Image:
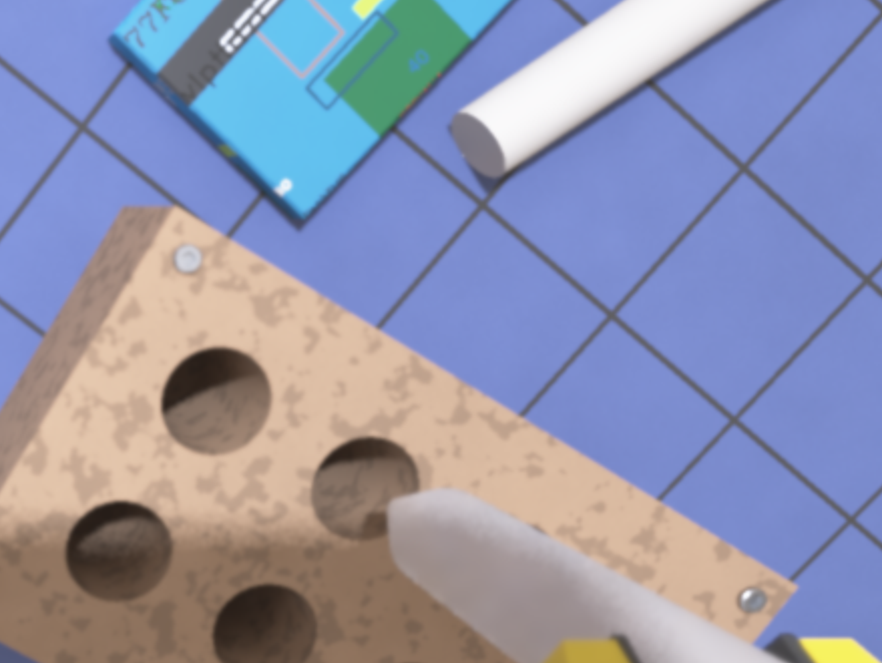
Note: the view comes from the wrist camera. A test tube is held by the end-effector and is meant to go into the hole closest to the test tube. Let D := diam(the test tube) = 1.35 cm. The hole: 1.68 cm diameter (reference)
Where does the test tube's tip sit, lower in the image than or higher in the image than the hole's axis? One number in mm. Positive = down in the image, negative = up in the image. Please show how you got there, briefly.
Leading end at [398, 509], hole at [365, 489]
Gap along the axis ≈ 9.2 mm
Pushed straight in, it lands at [370, 490]
Its miss has a component of 1.6 px down in the image
Scale that way ≈ 6.28 px/mm
Offset = 1.6 / 6.28 = 0.3 mm
So: 0.3

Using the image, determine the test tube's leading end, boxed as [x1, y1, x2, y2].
[386, 497, 410, 520]

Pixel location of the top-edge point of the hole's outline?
[370, 436]

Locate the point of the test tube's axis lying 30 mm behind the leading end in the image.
[519, 588]

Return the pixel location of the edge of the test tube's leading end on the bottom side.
[397, 520]

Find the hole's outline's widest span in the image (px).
112 px

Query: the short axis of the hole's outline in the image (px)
101 px

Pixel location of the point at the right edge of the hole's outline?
[419, 489]

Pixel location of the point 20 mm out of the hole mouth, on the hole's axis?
[429, 531]

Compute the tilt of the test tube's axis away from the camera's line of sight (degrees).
30°

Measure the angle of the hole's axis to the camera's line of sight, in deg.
29°

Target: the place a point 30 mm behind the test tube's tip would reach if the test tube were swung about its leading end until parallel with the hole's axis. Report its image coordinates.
[520, 588]
